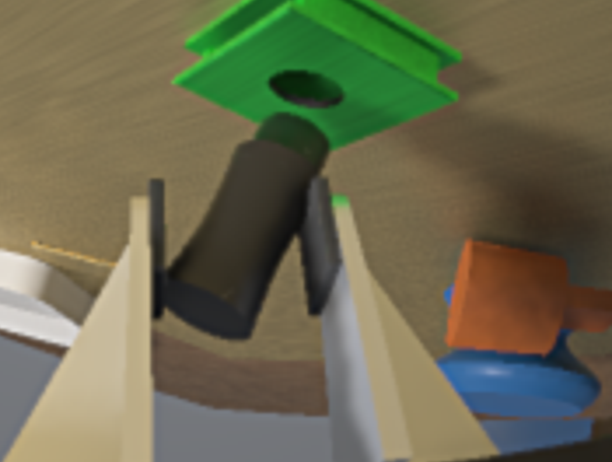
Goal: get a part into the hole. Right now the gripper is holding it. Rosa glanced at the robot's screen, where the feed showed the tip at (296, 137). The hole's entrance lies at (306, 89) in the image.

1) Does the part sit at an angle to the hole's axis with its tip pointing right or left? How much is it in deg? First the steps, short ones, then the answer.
Tip at (296, 137)
30 mm back along its center line: (221, 277)
If it were straight, that would be at (257, 302)
The difference has a component of 40.7 px left
At about 6.3 px/mm, that's 40.7 / 6.3 = 6.5 mm
Its tail end leans asin(6.5 / 30) = 13° that way, so its tip points right
=> 13° right
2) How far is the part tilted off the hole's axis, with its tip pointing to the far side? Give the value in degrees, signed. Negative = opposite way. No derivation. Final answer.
11
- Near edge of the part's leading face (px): (302, 116)
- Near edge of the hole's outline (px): (310, 71)
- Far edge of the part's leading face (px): (290, 157)
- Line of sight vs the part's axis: 56°
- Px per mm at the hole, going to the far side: 2.6
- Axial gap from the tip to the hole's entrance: 9.6 mm
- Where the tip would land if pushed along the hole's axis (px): (306, 89)
